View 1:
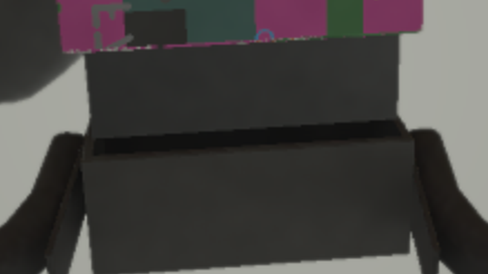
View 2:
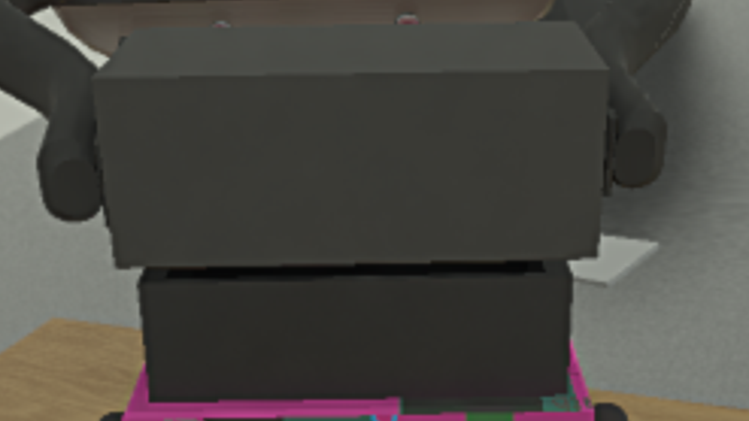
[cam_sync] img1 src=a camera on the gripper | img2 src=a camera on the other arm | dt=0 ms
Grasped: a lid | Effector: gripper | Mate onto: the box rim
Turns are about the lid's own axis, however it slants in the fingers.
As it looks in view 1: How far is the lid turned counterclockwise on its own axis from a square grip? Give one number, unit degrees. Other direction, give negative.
6
